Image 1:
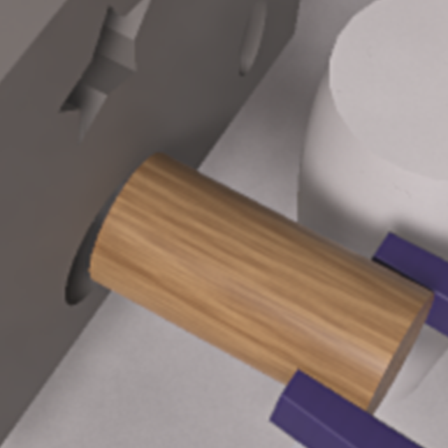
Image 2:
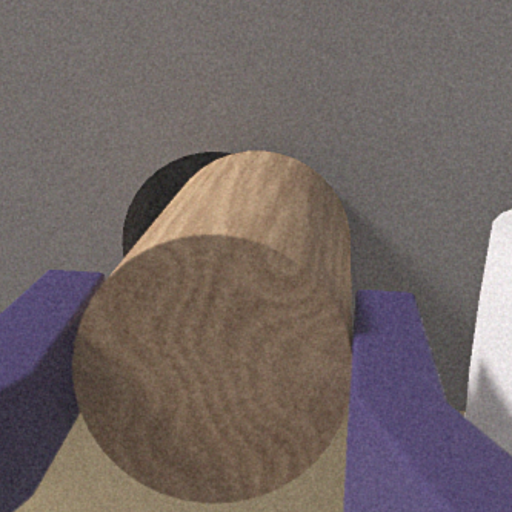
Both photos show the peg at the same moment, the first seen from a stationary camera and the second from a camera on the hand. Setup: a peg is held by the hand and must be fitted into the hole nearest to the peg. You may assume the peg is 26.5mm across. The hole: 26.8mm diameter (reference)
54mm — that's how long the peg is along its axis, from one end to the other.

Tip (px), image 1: (128, 216)
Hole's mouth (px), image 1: (104, 240)
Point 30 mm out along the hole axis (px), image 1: (249, 319)
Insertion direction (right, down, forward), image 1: [-0.84, -0.45, 0.30]
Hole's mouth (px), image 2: (215, 243)
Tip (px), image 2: (258, 242)
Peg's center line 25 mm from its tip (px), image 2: (241, 288)
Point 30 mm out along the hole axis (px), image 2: (185, 300)
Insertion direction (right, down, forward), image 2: [-0.01, -0.13, 0.99]
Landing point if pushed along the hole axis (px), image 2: (258, 240)
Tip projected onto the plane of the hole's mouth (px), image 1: (122, 213)
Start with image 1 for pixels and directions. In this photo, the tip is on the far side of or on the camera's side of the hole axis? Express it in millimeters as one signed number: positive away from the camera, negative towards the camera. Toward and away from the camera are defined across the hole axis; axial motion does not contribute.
2
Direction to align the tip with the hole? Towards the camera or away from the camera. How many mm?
2 mm towards
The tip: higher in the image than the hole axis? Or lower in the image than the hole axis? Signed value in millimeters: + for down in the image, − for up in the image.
-6
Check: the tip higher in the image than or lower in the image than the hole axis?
Higher
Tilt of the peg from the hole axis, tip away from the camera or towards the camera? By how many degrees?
0°
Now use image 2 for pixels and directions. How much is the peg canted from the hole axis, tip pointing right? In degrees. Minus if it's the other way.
0
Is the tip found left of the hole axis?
No
